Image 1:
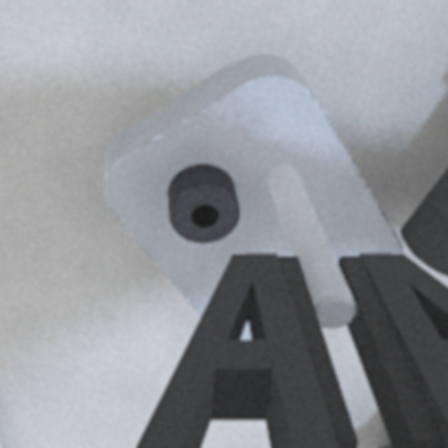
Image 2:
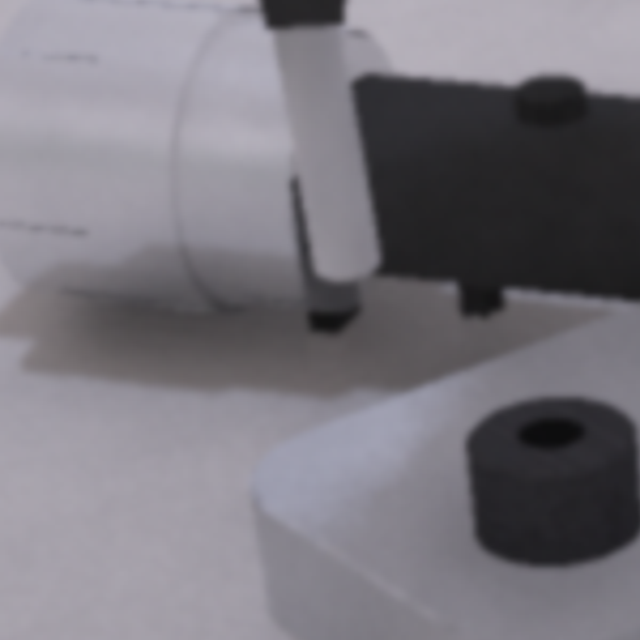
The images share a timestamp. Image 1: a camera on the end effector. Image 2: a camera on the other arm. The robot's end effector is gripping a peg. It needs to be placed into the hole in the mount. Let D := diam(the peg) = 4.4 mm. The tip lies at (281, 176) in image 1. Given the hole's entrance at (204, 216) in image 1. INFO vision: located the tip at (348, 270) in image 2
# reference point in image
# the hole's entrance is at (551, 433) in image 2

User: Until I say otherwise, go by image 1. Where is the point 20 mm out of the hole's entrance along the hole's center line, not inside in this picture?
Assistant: (216, 301)

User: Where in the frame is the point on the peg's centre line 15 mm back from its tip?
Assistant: (305, 236)

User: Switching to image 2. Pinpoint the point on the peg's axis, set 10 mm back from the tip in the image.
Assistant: (323, 131)

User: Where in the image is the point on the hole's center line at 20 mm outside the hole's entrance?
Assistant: (525, 151)

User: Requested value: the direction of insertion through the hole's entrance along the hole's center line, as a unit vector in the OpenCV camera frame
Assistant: [0.04, 0.83, 0.56]

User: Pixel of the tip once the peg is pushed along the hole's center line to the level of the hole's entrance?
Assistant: (362, 383)

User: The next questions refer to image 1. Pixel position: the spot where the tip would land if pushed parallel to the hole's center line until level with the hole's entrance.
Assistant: (271, 147)

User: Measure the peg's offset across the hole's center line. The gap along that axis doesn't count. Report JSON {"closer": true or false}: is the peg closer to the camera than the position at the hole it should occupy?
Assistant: {"closer": true}

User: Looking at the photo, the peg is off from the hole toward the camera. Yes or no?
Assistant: Yes

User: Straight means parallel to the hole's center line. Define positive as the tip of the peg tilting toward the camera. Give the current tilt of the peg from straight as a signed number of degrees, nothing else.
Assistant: -2.8
